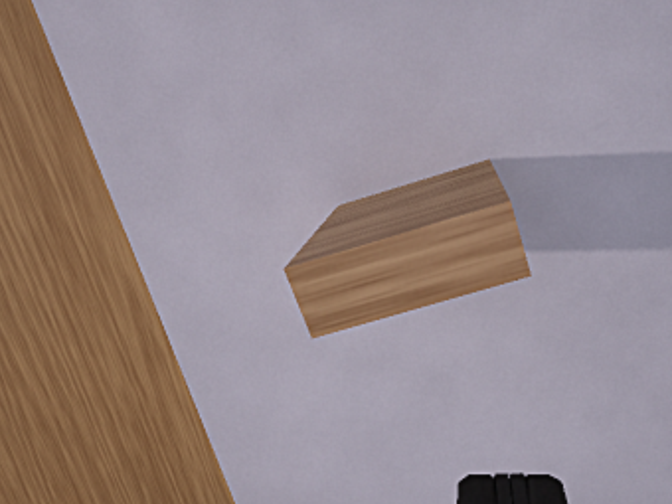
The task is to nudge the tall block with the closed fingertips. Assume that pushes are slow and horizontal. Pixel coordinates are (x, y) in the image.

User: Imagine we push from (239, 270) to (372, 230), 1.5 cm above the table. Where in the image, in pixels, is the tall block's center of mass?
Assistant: (415, 233)

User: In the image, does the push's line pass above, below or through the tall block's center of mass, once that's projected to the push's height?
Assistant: Through it

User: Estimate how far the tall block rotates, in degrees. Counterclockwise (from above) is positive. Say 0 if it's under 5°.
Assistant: 0
